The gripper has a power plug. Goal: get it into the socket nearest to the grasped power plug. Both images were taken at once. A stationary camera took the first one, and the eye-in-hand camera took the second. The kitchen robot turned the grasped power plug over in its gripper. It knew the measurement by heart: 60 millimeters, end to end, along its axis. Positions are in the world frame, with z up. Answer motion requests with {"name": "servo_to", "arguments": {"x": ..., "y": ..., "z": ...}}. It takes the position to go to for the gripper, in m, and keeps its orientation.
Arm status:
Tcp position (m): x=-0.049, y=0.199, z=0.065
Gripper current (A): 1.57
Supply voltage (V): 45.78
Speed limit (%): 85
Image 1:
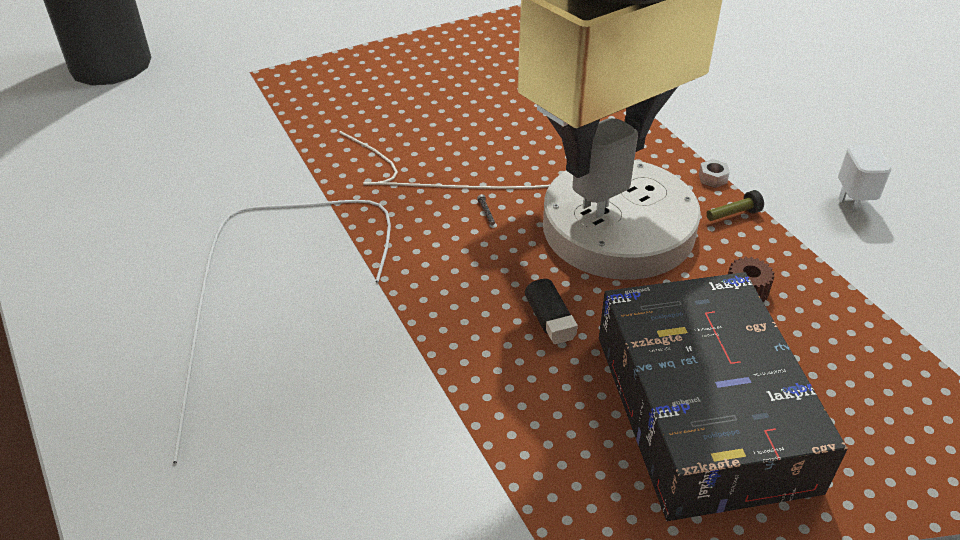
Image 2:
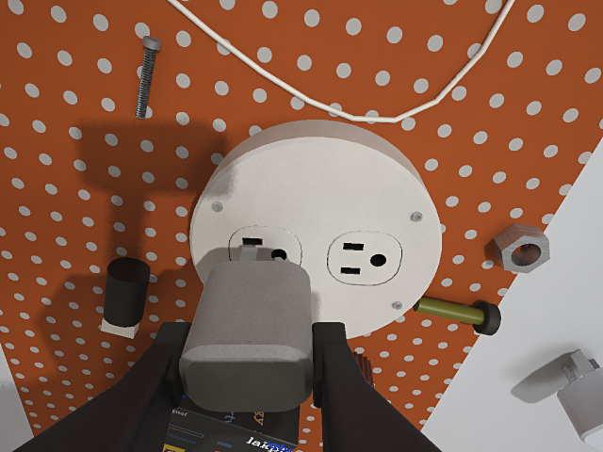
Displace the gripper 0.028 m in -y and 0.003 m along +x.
{"name": "servo_to", "arguments": {"x": -0.046, "y": 0.171, "z": 0.065}}
